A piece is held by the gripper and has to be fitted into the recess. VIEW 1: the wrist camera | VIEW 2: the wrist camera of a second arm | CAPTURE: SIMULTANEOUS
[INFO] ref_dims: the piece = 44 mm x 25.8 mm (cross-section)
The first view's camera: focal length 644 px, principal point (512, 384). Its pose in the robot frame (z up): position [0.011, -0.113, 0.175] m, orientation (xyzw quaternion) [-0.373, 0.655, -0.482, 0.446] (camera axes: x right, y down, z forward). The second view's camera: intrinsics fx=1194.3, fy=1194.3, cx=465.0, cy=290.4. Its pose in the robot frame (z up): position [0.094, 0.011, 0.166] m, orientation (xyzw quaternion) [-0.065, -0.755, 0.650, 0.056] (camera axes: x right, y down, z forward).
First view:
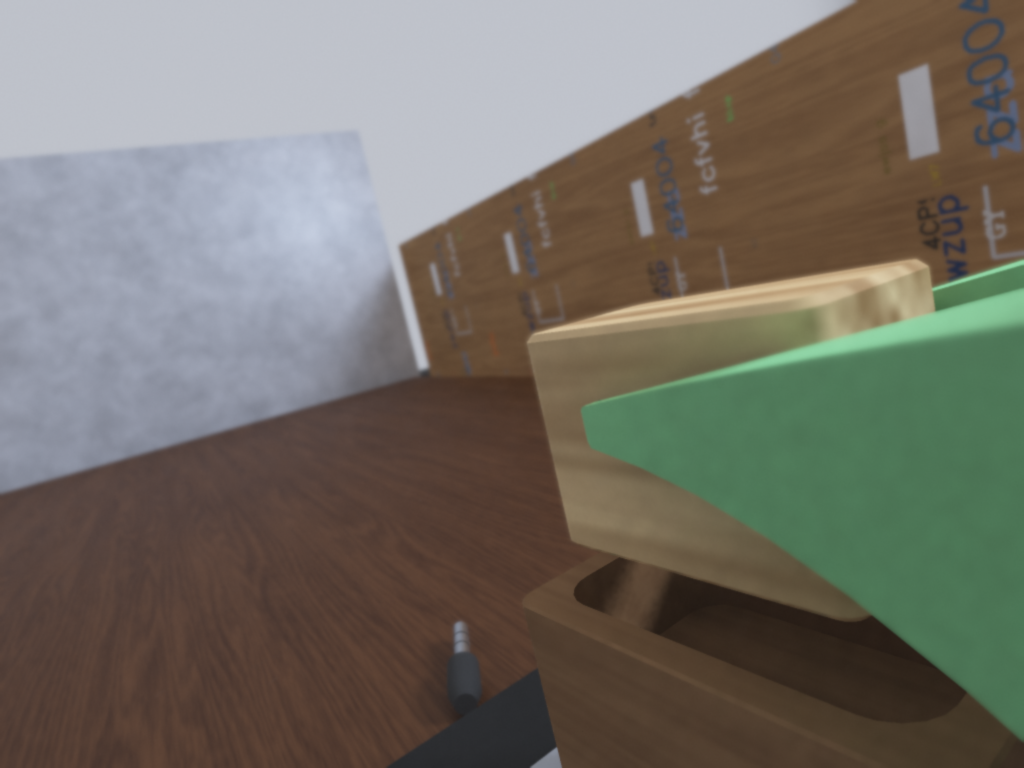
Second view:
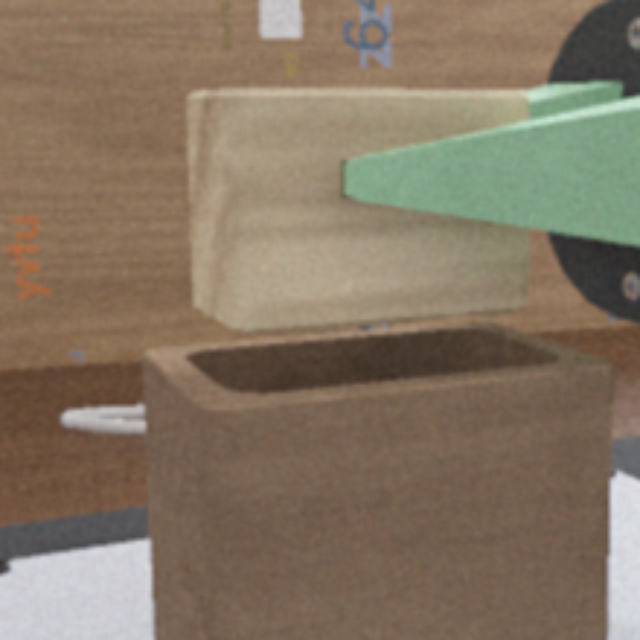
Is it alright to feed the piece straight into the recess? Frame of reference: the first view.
Yes. It's lined up and straight, so push it straight in.
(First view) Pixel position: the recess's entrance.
(769, 588)
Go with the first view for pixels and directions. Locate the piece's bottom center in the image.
(742, 537)
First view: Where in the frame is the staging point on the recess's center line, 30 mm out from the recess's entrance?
(729, 366)
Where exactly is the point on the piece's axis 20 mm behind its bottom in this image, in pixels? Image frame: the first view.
(715, 391)
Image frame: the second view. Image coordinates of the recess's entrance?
(372, 356)
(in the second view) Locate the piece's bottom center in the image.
(361, 311)
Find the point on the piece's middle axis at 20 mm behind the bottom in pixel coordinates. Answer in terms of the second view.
(358, 173)
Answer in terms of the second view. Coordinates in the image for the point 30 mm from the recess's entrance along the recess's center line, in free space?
(370, 152)
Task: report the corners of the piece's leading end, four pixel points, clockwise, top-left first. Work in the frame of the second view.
(197, 310), (455, 291), (527, 312), (242, 336)
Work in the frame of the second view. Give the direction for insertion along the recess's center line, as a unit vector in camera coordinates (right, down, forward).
[0.00, 0.99, 0.15]
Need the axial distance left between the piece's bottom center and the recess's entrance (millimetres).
7.1
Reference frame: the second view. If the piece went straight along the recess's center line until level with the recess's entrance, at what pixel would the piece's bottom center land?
(361, 358)
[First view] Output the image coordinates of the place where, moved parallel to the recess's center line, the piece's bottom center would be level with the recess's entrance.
(752, 586)
